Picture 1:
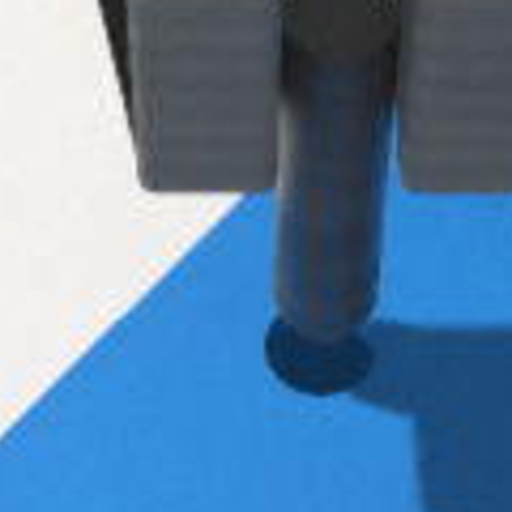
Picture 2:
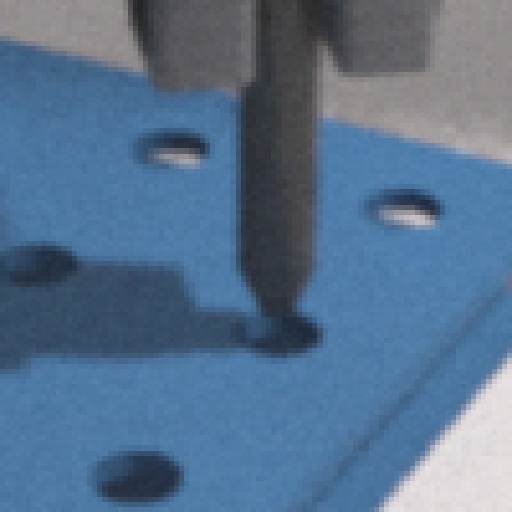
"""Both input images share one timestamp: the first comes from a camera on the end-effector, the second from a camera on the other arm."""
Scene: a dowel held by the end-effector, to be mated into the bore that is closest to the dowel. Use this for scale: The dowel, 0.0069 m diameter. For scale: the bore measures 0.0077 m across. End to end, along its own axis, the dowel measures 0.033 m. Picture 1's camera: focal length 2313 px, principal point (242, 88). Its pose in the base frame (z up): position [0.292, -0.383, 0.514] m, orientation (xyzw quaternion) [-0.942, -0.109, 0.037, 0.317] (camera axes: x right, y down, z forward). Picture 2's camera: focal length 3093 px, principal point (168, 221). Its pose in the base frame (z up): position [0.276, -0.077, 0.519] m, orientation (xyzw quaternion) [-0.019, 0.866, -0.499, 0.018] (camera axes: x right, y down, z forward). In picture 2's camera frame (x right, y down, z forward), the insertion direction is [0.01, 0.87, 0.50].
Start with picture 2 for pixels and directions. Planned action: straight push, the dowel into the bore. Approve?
Yes. It's lined up and straight, so guide it straight in.
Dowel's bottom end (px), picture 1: (323, 325)
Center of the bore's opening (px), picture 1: (320, 347)
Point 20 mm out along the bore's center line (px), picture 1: (328, 179)
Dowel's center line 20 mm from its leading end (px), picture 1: (332, 150)
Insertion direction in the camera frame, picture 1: [0.00, 0.60, 0.80]
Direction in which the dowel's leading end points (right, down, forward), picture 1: [0.00, 0.61, 0.79]
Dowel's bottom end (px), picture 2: (276, 307)
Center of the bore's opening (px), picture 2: (278, 333)
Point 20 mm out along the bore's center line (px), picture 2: (279, 128)
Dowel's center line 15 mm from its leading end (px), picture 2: (278, 153)
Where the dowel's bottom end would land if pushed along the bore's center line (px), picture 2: (276, 334)
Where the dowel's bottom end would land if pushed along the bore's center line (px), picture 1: (322, 345)

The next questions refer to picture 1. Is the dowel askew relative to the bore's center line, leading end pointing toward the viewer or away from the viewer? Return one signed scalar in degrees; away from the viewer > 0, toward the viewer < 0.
0

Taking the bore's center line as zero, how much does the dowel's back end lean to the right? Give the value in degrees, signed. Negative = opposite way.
0
